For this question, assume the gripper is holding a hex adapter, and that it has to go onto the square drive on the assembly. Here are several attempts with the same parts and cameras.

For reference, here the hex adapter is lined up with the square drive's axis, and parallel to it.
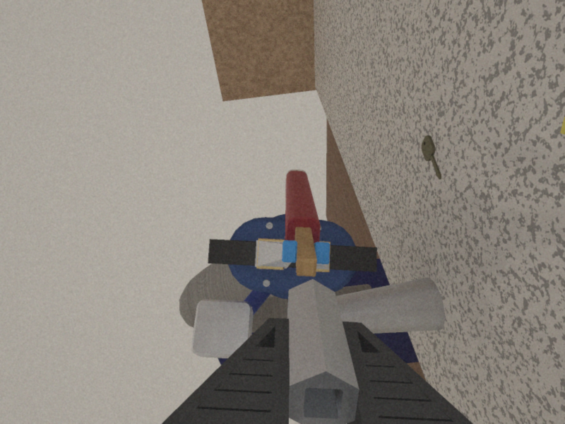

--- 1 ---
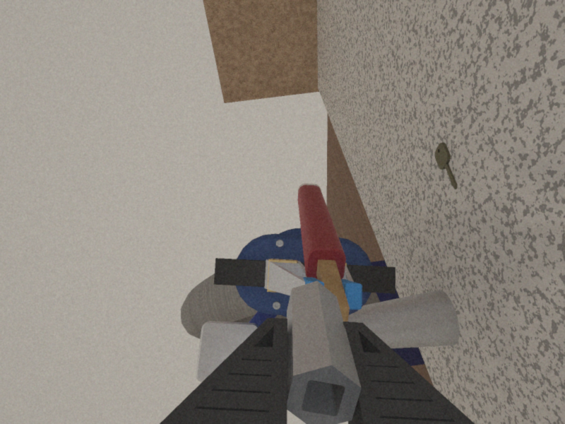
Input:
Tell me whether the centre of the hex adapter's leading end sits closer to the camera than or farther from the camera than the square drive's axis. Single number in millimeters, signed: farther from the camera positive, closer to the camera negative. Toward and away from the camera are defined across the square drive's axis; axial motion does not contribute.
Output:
-5.9

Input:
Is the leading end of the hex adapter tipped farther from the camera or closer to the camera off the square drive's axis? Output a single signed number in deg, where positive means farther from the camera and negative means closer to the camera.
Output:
+3

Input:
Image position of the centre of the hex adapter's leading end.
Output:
(311, 303)

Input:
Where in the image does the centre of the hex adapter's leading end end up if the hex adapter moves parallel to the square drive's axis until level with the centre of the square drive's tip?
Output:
(311, 302)

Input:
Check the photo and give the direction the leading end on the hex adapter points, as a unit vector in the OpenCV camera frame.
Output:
[0.02, -0.25, 0.97]

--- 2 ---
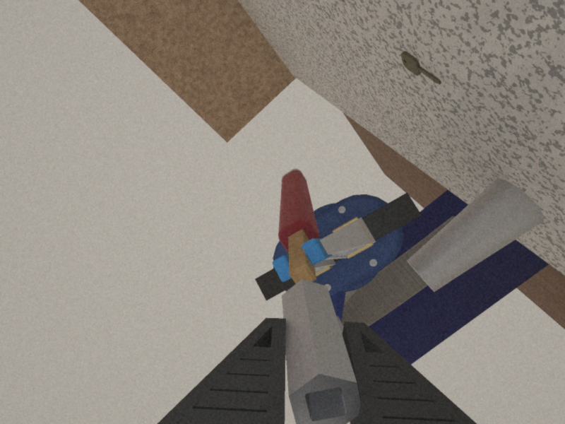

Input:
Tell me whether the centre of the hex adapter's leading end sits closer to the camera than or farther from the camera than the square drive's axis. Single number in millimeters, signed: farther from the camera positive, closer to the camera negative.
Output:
+1.1

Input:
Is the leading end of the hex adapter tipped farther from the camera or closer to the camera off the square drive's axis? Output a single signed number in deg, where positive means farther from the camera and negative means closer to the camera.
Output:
-1

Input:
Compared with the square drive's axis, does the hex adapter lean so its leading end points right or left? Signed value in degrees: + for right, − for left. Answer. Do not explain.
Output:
-3

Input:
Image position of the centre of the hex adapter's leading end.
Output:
(306, 301)

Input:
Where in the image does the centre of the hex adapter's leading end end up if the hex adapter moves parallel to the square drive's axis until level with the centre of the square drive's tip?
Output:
(304, 280)

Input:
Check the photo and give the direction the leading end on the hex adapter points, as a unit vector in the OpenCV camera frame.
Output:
[-0.03, -0.31, 0.95]

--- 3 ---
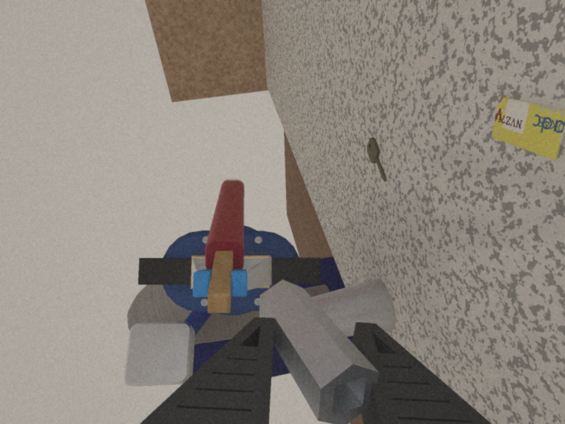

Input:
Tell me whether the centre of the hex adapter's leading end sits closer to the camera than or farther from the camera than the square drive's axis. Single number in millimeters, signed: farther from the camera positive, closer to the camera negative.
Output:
-3.3

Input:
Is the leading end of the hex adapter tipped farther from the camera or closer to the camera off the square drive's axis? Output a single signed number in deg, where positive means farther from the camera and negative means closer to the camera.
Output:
0

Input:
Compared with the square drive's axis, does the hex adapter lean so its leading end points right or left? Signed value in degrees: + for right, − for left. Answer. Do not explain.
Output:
-16

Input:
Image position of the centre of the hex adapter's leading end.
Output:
(281, 302)

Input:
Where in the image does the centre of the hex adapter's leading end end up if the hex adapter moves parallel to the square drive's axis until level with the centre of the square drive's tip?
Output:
(279, 292)

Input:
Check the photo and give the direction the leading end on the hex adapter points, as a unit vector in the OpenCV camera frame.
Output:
[-0.37, -0.28, 0.88]

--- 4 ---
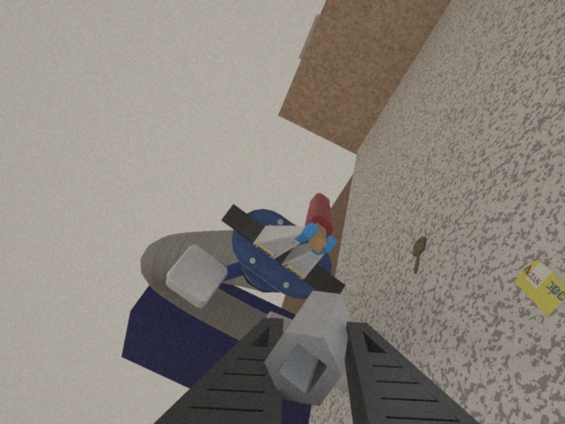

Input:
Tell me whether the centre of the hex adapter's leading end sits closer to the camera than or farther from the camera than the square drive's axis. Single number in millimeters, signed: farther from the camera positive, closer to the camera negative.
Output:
-0.3

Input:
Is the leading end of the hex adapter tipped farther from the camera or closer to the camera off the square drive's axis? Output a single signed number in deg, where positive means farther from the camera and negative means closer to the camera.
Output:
+9

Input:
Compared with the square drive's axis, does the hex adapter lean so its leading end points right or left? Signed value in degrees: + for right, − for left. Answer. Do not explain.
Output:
+7

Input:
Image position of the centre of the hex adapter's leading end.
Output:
(324, 314)

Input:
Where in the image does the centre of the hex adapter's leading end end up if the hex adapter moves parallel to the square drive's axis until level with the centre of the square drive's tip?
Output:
(323, 244)

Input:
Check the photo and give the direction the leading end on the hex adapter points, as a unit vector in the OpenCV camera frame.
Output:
[0.24, -0.01, 0.97]

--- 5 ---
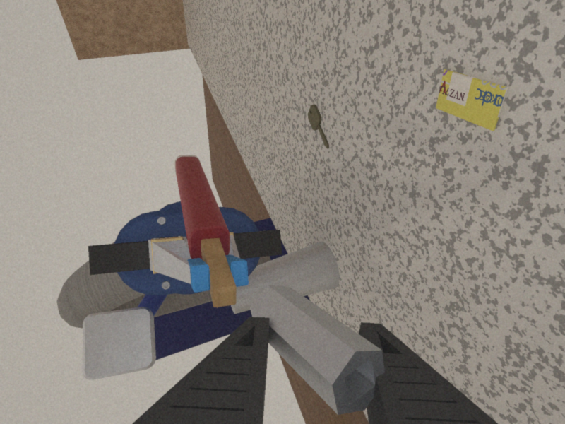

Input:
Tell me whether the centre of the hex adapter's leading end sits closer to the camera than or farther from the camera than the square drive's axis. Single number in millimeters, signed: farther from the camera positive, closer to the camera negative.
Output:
+3.3

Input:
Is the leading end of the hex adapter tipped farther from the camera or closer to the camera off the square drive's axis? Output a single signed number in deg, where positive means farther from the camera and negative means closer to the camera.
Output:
+6

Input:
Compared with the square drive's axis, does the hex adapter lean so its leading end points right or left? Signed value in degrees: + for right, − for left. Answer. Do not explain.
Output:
-15

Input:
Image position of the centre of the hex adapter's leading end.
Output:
(272, 307)

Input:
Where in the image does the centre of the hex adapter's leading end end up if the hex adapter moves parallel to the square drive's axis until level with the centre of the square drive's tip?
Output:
(265, 292)

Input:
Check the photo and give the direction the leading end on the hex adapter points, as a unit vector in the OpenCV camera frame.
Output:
[-0.51, -0.19, 0.84]

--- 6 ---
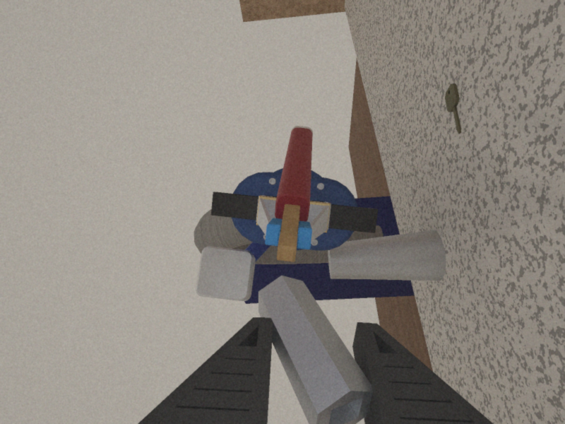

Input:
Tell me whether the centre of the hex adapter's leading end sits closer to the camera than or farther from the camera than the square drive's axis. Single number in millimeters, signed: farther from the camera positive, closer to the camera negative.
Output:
-5.8

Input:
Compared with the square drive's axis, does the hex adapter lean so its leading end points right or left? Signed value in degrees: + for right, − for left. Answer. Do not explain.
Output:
-27

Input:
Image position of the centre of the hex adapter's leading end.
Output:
(280, 295)

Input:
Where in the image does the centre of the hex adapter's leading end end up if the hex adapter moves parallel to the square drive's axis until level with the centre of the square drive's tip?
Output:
(287, 241)

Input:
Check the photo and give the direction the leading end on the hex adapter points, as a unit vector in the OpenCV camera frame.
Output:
[-0.37, -0.48, 0.80]

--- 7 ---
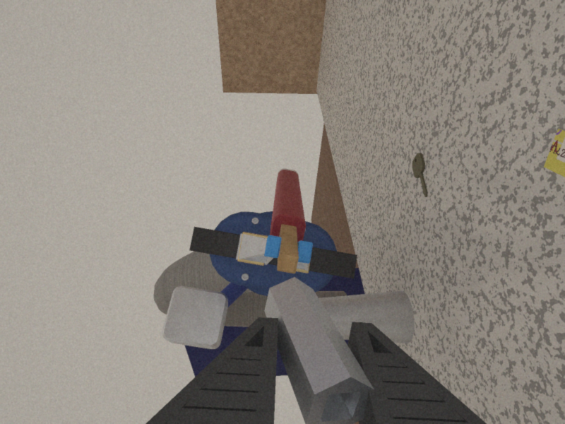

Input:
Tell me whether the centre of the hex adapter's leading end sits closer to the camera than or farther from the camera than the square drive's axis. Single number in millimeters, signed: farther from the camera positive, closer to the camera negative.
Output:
-1.2

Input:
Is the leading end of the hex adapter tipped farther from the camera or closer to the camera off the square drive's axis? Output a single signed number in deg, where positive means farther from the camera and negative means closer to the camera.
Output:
-5

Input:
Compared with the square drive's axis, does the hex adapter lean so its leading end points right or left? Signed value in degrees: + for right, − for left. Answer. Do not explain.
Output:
-16

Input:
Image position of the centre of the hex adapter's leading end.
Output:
(288, 299)

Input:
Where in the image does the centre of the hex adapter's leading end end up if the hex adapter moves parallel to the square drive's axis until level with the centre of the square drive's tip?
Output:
(288, 261)

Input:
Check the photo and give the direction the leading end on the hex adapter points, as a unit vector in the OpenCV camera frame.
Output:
[-0.26, -0.37, 0.89]
